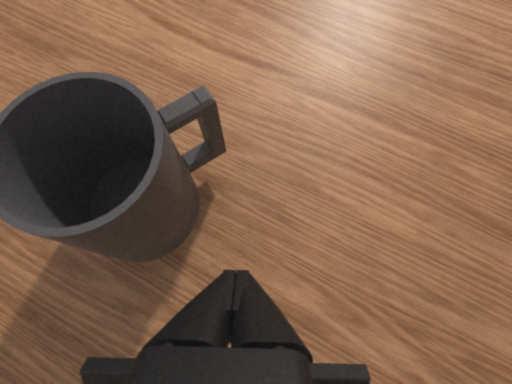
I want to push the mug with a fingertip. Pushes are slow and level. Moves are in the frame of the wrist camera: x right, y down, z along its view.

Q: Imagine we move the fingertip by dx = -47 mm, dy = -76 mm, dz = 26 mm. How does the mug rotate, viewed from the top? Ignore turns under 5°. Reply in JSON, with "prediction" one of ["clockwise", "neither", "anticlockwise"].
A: {"prediction": "anticlockwise"}

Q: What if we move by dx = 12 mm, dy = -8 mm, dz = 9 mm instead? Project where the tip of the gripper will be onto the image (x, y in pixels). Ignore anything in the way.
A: (262, 263)

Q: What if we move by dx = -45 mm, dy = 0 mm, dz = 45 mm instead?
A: (166, 263)

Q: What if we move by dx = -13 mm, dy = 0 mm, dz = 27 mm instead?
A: (216, 270)

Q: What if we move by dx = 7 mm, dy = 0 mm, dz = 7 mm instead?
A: (251, 281)

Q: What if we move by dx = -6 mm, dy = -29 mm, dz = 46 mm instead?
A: (231, 216)

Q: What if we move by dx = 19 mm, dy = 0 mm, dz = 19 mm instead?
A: (274, 274)
